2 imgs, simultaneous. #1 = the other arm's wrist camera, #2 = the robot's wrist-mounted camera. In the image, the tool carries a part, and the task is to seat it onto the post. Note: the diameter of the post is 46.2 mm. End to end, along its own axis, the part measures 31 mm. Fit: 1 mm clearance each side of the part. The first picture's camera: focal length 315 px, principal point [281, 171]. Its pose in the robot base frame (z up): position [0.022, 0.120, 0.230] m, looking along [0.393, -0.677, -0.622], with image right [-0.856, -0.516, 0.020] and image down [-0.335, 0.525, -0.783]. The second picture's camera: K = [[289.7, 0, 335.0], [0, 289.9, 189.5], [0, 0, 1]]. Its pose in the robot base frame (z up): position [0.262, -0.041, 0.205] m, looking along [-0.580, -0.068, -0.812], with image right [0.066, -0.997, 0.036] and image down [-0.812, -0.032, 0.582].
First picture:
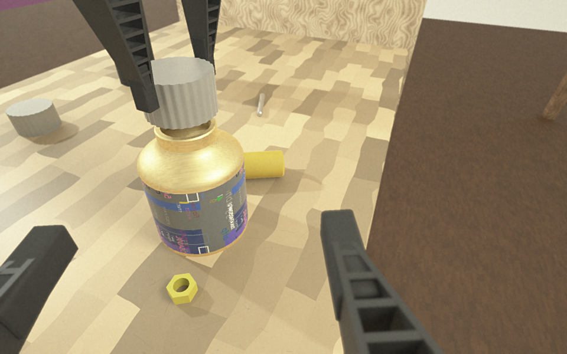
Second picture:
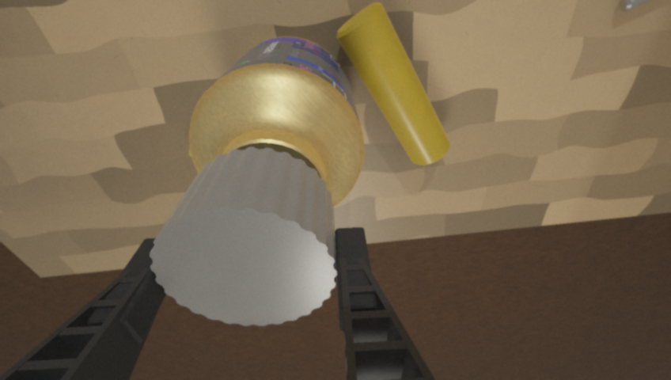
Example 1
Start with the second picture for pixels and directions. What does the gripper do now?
It's lined up and straight, so guide it straight on.

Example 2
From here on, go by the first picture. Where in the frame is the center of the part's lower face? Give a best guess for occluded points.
[182, 111]

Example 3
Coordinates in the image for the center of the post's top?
[185, 124]

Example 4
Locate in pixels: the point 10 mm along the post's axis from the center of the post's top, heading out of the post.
[183, 112]

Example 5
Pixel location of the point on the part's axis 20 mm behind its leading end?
[177, 85]

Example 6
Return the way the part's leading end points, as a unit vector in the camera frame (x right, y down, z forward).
[-0.02, 0.78, 0.62]

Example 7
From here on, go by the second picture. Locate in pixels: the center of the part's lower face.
[264, 209]

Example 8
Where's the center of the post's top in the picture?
[270, 191]

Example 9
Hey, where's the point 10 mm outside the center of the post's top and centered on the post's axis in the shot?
[266, 206]

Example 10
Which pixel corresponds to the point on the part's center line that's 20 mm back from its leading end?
[254, 248]

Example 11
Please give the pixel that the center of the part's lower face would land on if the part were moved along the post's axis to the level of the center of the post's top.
[269, 191]

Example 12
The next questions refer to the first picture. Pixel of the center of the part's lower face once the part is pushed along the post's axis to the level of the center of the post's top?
[185, 124]
